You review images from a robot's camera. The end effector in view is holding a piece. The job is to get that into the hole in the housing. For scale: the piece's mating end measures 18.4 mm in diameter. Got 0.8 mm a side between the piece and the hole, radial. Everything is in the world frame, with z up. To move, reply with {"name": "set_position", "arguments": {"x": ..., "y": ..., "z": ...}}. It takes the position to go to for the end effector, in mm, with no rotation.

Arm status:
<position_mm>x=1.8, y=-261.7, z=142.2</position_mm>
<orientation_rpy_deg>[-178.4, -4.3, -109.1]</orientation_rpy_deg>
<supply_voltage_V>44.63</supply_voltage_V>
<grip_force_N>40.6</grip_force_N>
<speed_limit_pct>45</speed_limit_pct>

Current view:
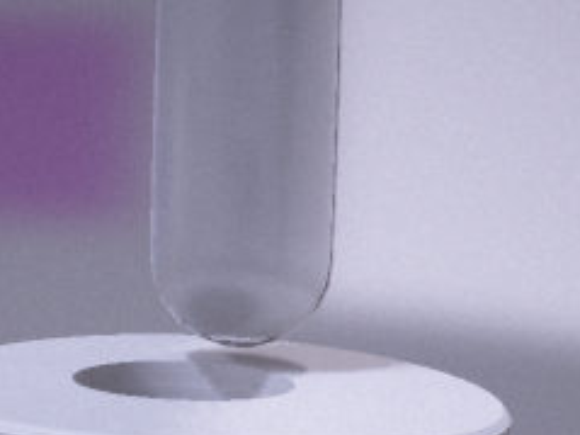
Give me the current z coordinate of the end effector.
142.2 mm
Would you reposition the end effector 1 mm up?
{"name": "set_position", "arguments": {"x": 1.8, "y": -261.7, "z": 143.2}}
